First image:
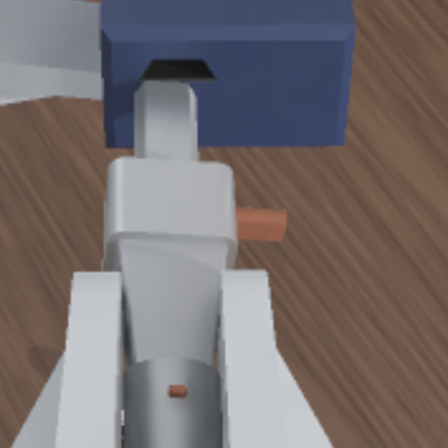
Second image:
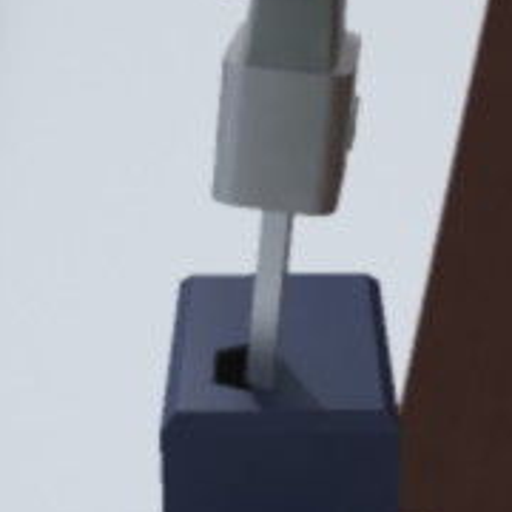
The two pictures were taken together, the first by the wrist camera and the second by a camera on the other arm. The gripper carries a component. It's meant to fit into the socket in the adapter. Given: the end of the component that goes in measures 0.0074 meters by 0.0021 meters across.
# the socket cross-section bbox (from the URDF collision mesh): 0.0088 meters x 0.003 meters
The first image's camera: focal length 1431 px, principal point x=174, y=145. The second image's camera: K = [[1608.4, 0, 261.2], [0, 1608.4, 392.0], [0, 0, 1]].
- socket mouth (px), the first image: x=177, y=70
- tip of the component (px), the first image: x=166, y=87
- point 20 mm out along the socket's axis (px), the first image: x=179, y=183
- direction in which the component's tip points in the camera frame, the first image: [-0.02, -0.72, 0.69]
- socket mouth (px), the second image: x=234, y=366
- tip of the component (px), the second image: x=262, y=370
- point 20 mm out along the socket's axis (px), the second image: x=230, y=132
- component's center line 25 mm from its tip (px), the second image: x=292, y=70
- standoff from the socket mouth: 0.3 mm
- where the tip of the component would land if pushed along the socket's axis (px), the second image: x=262, y=373
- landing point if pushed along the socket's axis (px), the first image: x=166, y=85

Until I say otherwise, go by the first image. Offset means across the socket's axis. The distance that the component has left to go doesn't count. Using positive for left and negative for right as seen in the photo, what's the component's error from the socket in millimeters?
+1.4 mm

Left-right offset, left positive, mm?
1.4 mm

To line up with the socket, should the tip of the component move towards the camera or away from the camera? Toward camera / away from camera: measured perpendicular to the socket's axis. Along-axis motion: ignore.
towards

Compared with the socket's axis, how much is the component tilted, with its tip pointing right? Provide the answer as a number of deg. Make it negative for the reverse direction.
-1

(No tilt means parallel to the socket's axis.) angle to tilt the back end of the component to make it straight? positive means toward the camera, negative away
+6°

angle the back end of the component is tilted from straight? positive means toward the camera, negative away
-6°

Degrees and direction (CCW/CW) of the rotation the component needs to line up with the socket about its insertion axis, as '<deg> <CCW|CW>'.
6 CCW
